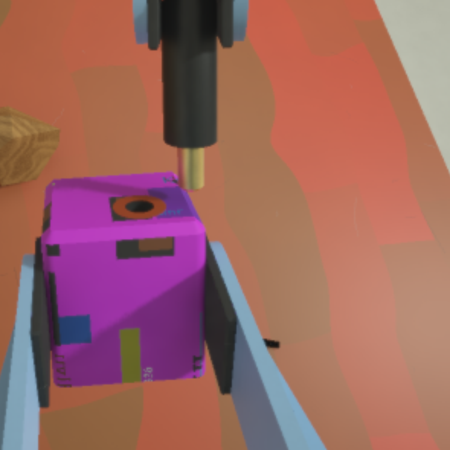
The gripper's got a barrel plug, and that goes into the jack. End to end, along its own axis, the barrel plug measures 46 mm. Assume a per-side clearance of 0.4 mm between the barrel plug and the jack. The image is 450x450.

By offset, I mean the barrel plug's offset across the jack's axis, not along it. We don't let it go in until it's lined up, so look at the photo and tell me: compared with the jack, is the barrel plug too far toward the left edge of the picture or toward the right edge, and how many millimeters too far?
Toward the right edge, 11.0 mm

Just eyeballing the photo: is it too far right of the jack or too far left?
It's too far right.

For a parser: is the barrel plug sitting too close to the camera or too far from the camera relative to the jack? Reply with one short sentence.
It is too far from the camera.
